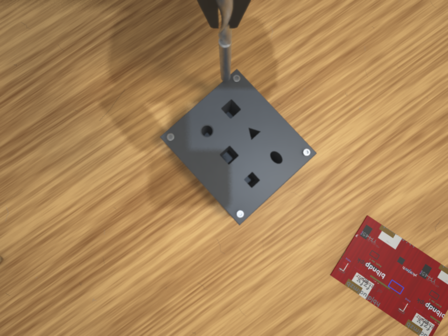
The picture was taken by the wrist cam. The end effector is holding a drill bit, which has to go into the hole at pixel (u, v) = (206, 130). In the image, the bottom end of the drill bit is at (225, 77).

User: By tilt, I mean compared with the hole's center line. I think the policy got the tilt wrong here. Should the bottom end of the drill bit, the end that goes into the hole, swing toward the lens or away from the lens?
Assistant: toward
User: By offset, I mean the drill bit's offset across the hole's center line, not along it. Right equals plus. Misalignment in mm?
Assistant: 16.1 mm
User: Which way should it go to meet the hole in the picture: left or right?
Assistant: Left
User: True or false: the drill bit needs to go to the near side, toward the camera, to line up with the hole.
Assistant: True
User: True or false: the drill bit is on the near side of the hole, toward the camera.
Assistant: False
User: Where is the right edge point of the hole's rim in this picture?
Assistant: (212, 130)
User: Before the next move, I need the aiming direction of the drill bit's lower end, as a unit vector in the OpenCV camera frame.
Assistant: [0.02, 0.02, 1.00]
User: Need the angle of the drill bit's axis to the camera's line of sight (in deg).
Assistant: 28°
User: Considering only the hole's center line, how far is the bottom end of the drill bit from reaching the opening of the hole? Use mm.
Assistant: 1.1 mm
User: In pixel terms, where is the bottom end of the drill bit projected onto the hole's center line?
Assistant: (206, 130)
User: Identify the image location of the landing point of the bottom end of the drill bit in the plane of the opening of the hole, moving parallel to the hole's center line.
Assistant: (225, 78)
